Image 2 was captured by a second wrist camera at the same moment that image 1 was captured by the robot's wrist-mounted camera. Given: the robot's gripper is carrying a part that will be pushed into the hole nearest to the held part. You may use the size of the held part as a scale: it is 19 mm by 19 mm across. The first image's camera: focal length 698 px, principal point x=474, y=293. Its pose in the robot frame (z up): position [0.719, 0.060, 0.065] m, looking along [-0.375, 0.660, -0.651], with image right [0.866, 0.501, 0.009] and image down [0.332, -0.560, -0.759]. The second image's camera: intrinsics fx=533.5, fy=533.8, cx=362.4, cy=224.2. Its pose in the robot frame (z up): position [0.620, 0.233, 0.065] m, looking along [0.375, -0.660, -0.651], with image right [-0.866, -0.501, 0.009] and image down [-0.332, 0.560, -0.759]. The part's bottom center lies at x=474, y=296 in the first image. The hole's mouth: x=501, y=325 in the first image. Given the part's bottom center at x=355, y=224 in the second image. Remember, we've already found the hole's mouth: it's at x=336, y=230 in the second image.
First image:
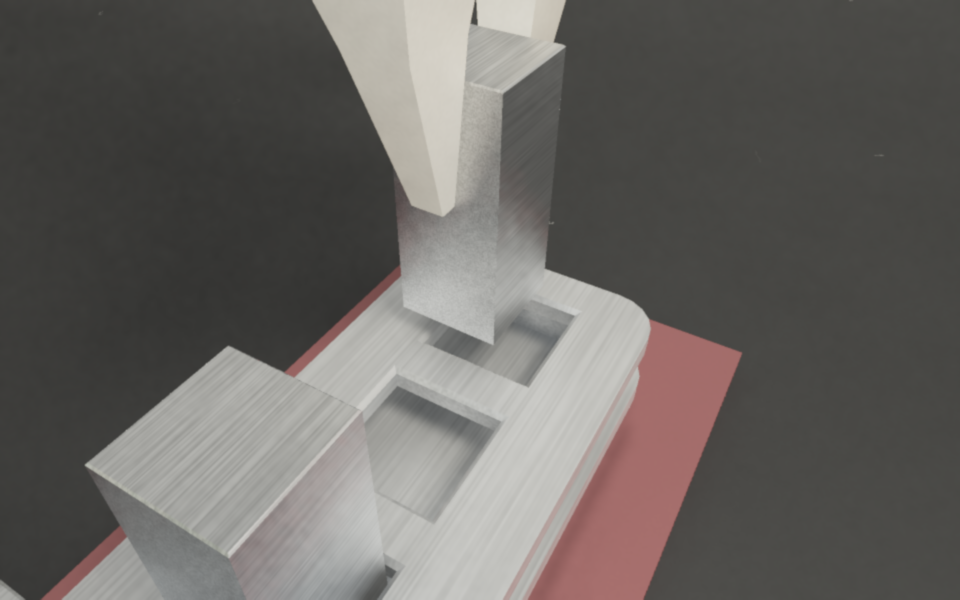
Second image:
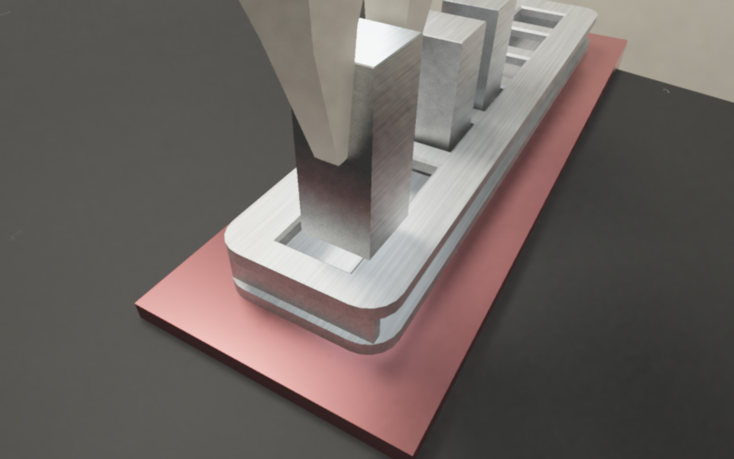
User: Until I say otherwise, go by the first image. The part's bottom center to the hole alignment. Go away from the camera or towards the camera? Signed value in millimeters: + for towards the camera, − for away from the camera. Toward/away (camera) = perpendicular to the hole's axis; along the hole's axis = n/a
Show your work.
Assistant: The first image: bottom at x=474, y=296, hole at x=501, y=325
The second image: bottom at x=355, y=224, hole at x=336, y=230
Let g be the gap along the axis, d the offset away from the first image's camera, and s the offset to the right in the first image
s ≈ -5.2 mm
In the first image it looks 5.2 mm out along the axis: 0.73 g + 0.68 d + 0.02 s = 5.2
In the second image it looks 1.3 mm out along the axis: 0.75 g - 0.66 d + 0.06 s = 1.3
Solving: g = 4.6 mm, d = 2.8 mm
So: +2.8

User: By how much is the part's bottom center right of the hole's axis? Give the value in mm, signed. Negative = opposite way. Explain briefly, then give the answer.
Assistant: Bottom at x=474, y=296, hole at x=501, y=325
Gap along the axis ≈ 4.6 mm
Pushed straight in, it lands at x=474, y=314
Its miss has a component of 27.4 px left
Scale that way ≈ 5.25 px/mm
Offset = 27.4 / 5.25 = 5.2 mm
So: -5.2
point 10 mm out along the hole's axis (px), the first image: x=503, y=284
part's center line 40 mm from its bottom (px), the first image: x=477, y=95
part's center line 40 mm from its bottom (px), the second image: x=356, y=71
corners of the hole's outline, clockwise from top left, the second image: x=278, y=239, x=324, y=195, x=391, y=220, x=350, y=270
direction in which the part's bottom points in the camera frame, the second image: [-0.01, 0.76, 0.65]
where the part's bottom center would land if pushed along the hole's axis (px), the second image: x=355, y=238
